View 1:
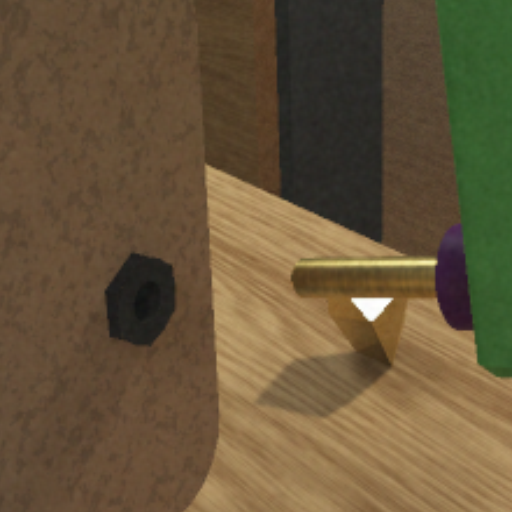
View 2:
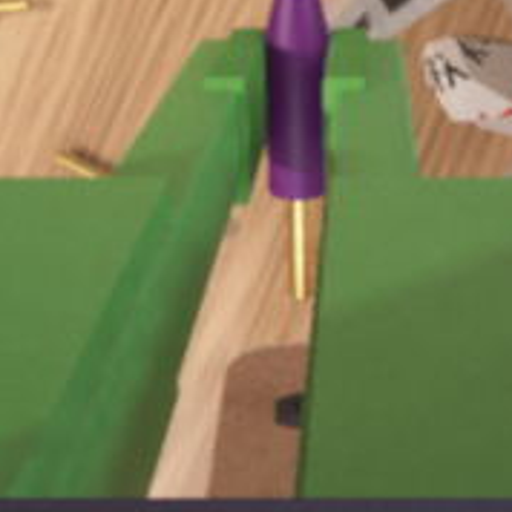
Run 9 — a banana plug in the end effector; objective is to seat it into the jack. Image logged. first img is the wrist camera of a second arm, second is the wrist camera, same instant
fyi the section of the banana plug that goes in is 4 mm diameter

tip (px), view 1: (299, 278)
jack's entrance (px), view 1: (147, 301)
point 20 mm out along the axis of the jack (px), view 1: (301, 339)
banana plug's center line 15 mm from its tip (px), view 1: (431, 277)
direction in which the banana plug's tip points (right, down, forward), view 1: [-0.83, -0.01, 0.55]
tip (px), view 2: (301, 296)
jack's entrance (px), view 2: (304, 405)
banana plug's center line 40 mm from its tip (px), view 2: (297, 47)
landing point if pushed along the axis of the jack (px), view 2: (304, 423)
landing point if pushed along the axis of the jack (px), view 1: (143, 244)

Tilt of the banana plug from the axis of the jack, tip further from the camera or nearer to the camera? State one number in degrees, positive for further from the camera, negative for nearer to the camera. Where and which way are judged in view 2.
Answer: 12

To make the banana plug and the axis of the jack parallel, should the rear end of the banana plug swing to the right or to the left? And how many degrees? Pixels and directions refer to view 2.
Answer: left, 1°

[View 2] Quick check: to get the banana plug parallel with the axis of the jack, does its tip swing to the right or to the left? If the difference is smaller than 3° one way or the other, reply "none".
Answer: none

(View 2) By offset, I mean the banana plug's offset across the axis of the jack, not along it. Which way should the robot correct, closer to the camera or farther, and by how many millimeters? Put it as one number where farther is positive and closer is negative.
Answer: +6.7 mm

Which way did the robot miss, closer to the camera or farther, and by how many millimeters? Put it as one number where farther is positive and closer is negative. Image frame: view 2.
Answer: -6.7 mm

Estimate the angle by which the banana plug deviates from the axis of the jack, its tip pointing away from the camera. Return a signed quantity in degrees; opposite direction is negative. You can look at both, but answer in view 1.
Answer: 6

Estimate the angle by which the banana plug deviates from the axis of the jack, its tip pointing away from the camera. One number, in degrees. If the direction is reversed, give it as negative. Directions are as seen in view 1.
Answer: 6
